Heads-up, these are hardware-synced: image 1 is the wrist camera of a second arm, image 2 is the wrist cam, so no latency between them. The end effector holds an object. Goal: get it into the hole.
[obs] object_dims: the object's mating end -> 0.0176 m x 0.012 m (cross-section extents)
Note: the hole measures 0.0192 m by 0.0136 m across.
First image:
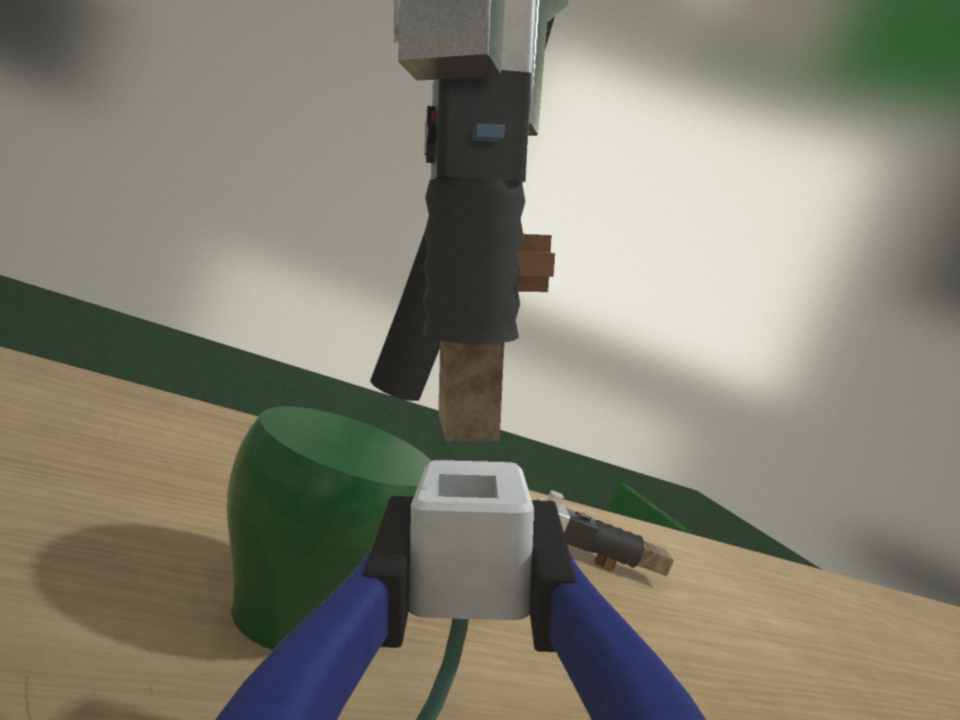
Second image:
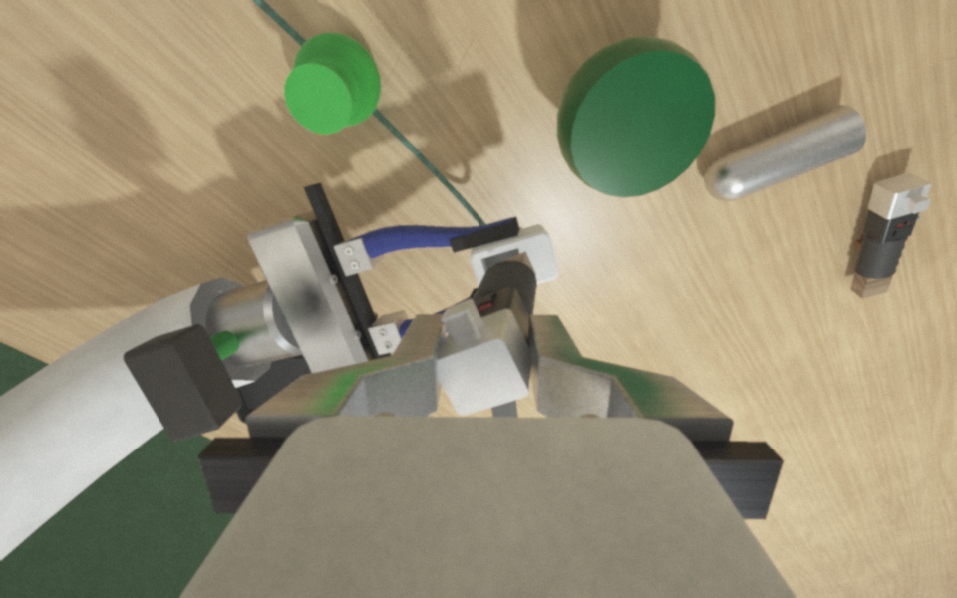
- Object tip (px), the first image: [467, 428]
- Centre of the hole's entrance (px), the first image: [466, 485]
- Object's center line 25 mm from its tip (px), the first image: [471, 321]
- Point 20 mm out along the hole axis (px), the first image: [469, 396]
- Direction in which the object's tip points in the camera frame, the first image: [-0.04, 0.98, 0.21]
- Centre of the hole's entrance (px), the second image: [503, 266]
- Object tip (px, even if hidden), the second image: [513, 269]
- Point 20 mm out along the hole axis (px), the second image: [504, 277]
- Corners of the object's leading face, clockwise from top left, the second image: [492, 265], [525, 251], [535, 273], [502, 286]
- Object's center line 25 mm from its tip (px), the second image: [508, 288]
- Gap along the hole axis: 12.0 mm
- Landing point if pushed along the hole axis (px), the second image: [512, 263]
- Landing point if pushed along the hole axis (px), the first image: [465, 479]
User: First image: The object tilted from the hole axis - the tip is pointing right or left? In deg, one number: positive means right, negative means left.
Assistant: -0.3
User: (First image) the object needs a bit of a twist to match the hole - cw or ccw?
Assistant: cw
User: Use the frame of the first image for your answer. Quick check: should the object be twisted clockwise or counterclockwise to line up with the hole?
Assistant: clockwise
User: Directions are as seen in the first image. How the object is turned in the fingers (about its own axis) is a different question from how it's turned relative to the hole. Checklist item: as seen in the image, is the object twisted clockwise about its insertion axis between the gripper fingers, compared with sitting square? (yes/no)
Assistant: No
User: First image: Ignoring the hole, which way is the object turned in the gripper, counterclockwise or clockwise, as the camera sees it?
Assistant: It's turned counterclockwise in the gripper.
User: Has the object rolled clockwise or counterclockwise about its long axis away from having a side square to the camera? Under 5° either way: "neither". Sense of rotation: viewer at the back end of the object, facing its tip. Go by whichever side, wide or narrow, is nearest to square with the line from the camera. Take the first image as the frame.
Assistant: Counterclockwise
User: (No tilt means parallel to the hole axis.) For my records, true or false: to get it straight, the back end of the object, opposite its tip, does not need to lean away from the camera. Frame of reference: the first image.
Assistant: False
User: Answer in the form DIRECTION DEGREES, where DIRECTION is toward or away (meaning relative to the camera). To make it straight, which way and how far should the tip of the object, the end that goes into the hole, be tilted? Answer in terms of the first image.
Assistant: toward 9.0
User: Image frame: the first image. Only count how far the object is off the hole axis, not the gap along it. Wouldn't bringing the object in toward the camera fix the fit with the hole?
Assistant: Yes
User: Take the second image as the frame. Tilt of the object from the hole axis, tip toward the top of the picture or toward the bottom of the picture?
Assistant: Up
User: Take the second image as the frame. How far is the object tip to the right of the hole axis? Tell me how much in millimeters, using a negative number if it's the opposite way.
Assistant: +4.5
